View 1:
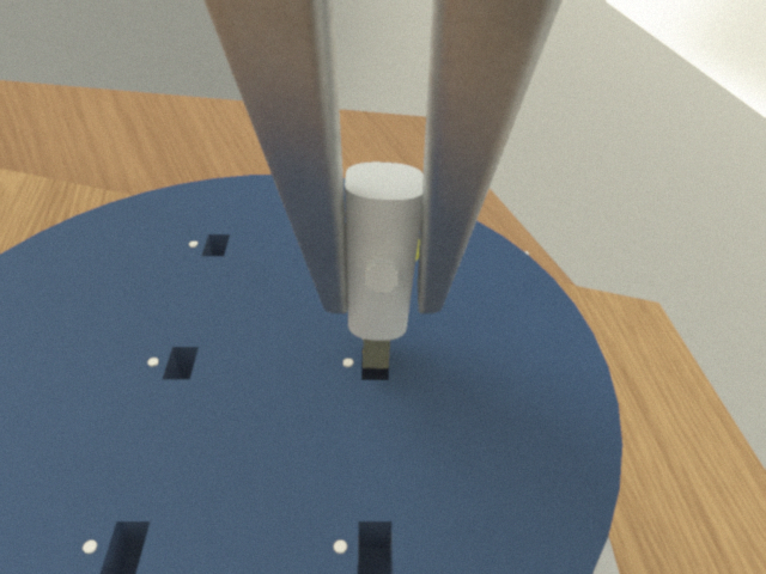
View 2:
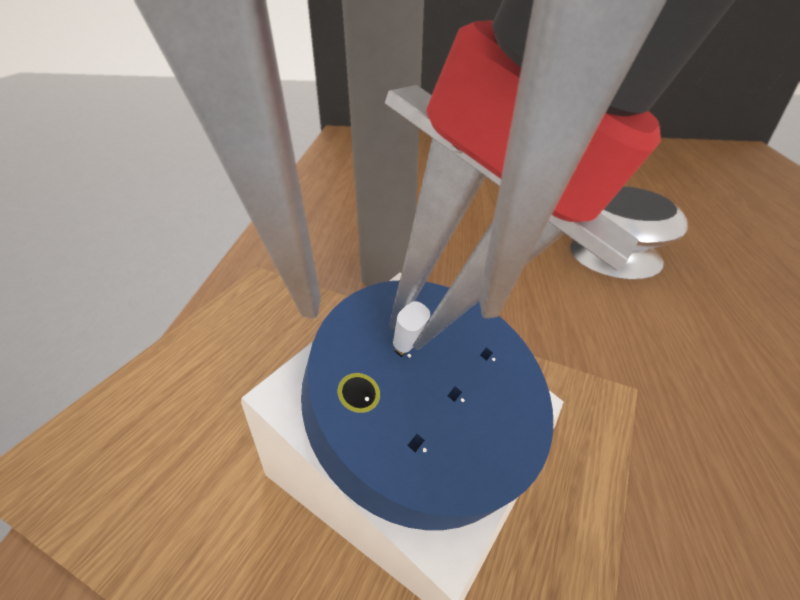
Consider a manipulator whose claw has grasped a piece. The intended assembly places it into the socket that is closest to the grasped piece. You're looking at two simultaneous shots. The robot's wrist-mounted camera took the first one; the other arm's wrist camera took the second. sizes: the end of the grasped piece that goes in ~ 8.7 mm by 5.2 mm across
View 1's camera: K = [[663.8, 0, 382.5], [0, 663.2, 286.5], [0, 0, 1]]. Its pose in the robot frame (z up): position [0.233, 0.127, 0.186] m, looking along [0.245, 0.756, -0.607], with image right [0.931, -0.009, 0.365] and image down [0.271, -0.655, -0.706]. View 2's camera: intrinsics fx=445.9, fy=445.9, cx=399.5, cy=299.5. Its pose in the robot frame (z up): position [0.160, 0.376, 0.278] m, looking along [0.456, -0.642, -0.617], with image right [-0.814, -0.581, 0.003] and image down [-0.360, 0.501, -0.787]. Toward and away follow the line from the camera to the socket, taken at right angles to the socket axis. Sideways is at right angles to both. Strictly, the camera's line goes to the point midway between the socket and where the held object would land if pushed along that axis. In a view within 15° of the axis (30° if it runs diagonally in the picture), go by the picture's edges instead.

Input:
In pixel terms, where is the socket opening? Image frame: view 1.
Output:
x=375, y=363
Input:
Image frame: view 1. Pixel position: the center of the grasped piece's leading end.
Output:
x=375, y=355
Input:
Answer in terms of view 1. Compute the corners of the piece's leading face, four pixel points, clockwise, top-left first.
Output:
x=363, y=343, x=387, y=344, x=387, y=368, x=362, y=367
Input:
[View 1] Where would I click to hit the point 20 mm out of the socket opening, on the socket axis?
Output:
x=375, y=290
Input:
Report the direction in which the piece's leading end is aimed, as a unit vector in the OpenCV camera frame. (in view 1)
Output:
[-0.05, 0.87, 0.50]
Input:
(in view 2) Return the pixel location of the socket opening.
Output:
x=402, y=349
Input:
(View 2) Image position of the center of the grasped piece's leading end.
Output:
x=403, y=347
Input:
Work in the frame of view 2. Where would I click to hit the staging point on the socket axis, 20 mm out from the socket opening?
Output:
x=412, y=331
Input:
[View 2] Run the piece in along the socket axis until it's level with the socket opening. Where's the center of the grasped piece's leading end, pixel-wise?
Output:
x=401, y=349
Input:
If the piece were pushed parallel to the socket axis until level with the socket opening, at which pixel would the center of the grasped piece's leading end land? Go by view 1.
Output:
x=375, y=363
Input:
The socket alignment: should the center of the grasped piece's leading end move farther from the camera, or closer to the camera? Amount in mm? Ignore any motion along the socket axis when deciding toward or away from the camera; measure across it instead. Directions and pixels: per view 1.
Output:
0 mm
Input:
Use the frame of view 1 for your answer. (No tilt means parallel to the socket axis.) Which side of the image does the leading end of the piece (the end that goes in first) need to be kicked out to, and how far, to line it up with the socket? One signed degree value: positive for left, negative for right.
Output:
-2°
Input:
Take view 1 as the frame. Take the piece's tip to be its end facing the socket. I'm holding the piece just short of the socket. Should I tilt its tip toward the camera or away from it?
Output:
Away from the camera.
